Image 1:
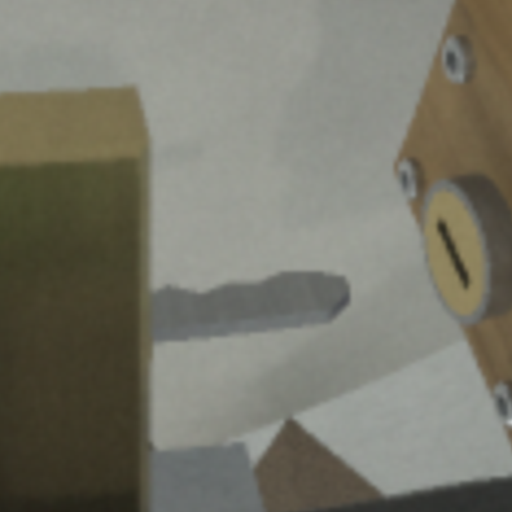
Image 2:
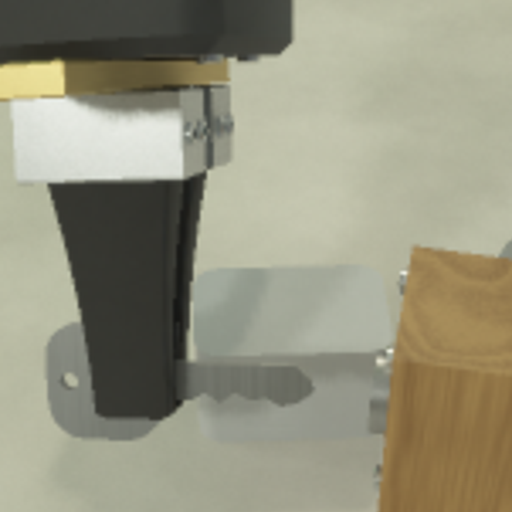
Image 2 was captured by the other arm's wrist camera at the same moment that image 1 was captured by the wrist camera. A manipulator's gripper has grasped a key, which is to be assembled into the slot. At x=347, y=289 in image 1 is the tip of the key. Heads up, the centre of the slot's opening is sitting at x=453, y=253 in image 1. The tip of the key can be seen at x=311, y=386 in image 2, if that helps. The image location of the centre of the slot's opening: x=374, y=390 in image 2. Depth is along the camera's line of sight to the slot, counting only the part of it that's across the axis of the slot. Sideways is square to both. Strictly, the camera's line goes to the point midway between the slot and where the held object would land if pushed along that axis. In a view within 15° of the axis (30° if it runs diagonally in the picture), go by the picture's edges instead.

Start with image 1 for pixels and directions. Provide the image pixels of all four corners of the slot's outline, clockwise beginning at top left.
x=441, y=215, x=471, y=281, x=465, y=291, x=436, y=226

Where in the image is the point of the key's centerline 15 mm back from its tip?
x=212, y=306

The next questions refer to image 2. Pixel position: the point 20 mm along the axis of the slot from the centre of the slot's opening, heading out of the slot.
x=278, y=377

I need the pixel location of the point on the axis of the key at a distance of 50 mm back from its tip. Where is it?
x=82, y=380

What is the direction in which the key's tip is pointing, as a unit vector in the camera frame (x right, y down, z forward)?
[0.98, 0.04, -0.21]

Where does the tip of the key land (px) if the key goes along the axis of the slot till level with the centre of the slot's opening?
x=373, y=395

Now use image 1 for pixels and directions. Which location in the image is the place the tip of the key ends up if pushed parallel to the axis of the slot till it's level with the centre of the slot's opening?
x=450, y=263

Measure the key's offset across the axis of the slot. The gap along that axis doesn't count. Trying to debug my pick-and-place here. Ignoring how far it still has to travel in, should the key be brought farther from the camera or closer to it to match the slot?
Closer

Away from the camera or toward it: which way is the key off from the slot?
away

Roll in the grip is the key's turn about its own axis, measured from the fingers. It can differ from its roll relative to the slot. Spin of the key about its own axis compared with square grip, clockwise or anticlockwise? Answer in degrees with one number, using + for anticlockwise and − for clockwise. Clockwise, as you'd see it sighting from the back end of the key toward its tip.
0

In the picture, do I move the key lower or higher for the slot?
Move it higher in the picture.

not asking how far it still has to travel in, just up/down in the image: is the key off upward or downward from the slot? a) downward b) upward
a

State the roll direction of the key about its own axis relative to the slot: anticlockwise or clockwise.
anticlockwise

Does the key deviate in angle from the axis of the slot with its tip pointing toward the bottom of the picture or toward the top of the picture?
down
